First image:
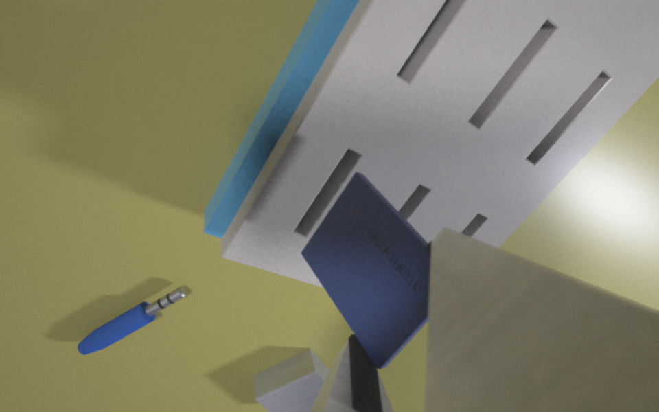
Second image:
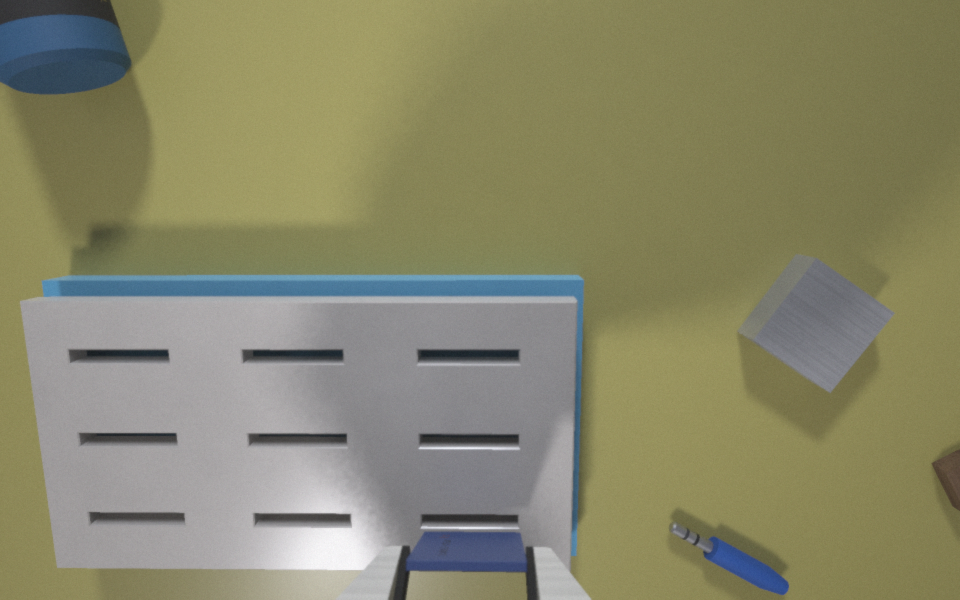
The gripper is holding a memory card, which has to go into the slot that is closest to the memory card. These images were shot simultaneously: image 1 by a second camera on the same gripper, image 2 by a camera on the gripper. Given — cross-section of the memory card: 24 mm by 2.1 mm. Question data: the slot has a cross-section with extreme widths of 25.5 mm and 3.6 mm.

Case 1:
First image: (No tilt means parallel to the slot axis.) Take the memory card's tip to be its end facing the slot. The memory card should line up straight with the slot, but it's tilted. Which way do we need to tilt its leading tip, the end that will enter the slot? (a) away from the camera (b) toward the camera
a

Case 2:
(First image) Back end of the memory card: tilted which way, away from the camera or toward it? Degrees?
Away from the camera, 16°

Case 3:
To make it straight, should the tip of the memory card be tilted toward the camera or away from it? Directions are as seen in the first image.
The tip should be tilted 16° away from the camera.

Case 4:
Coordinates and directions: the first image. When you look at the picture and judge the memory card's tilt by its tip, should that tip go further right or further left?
The tip should go further right.

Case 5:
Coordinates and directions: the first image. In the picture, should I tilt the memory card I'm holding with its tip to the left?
No

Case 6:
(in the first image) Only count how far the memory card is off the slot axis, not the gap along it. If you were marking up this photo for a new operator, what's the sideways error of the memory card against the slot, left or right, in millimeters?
Left, 0.7 mm
